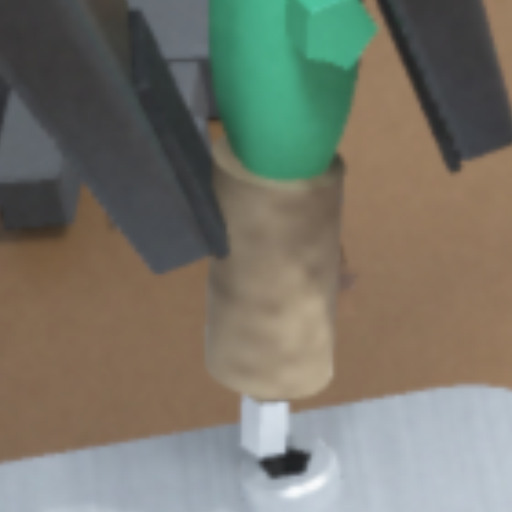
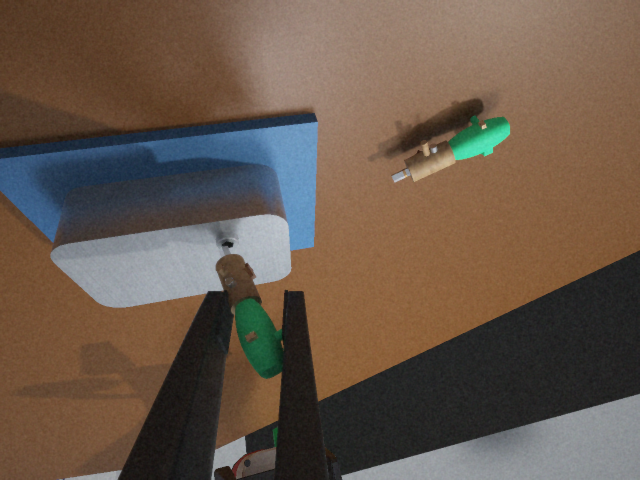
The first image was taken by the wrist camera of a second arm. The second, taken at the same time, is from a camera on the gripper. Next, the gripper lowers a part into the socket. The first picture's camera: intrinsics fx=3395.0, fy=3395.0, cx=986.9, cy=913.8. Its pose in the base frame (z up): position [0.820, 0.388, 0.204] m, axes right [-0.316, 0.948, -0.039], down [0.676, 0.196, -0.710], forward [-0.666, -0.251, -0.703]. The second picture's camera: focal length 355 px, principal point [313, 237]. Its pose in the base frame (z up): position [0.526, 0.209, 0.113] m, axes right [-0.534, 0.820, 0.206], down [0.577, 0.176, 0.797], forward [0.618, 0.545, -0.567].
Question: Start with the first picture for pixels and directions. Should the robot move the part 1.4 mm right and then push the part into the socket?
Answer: Not yet. Swing the part's back end 13.7° left and 4.2° closer to the camera, pivoting on its tip. Roll it 18.4° clockwise, as seen from its back end. Then make that move, and slide it straight in.
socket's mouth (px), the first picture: [285, 462]
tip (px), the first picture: [264, 446]
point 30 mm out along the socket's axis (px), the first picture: [213, 149]
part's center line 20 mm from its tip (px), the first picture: [275, 226]
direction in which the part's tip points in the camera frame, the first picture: [-0.17, 0.79, 0.59]
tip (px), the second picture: [224, 249]
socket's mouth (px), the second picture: [227, 245]
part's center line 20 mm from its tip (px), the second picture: [241, 291]
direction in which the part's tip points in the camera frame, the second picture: [-0.43, -0.69, 0.59]
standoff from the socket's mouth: 1.8 mm
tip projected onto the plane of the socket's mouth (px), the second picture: [223, 245]
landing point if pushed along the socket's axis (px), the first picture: [268, 463]

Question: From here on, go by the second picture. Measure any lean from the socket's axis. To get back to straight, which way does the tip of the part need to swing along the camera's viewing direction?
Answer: Toward the camera

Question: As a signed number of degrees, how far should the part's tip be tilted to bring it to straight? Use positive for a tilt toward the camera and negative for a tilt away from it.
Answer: +6.6°
